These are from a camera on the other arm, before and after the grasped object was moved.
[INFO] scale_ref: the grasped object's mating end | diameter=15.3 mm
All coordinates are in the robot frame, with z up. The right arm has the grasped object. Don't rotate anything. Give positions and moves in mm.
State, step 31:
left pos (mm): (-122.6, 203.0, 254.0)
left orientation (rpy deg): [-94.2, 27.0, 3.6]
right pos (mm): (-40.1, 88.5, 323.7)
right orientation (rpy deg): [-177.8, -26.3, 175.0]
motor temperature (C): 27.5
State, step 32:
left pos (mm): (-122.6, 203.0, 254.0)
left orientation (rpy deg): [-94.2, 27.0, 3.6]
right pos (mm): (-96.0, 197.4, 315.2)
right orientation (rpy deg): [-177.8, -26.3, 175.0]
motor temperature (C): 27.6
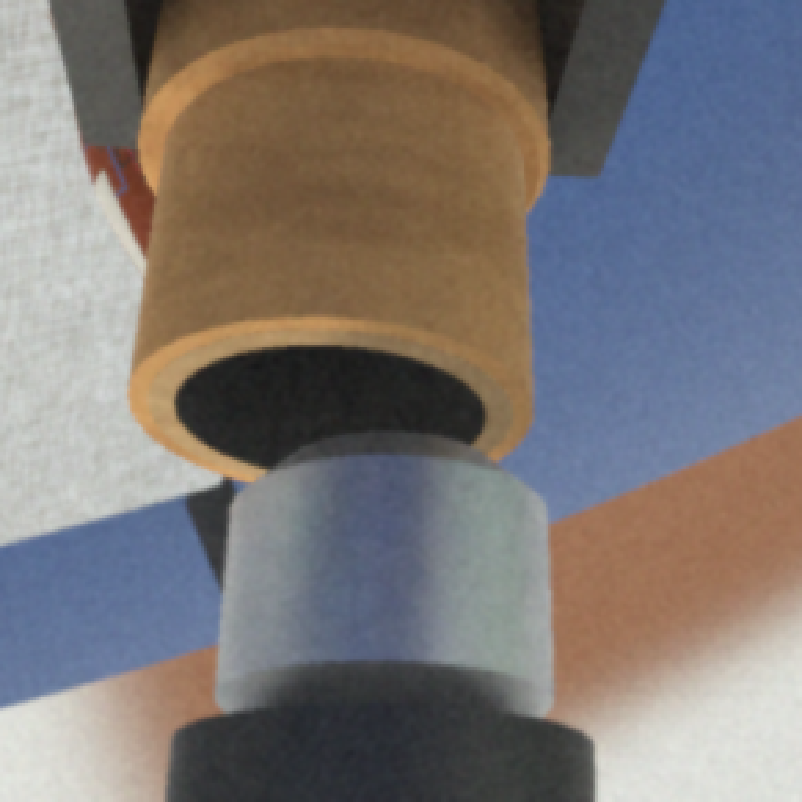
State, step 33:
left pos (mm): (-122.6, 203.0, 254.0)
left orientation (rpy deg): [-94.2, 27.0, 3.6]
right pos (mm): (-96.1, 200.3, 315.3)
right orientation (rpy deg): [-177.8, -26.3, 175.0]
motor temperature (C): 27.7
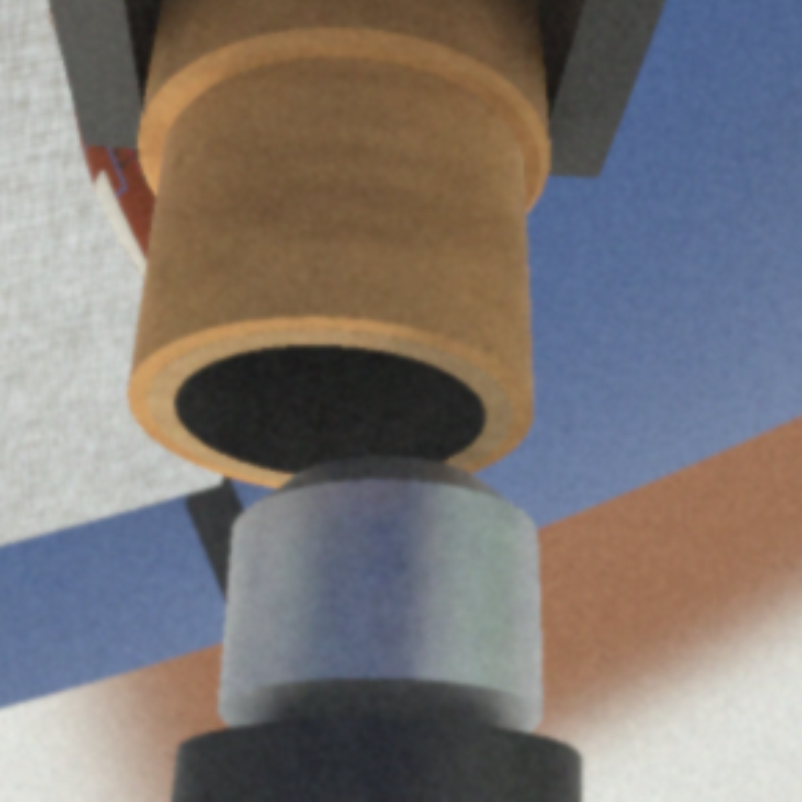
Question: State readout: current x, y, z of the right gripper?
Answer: (-96.1, 200.3, 315.3)
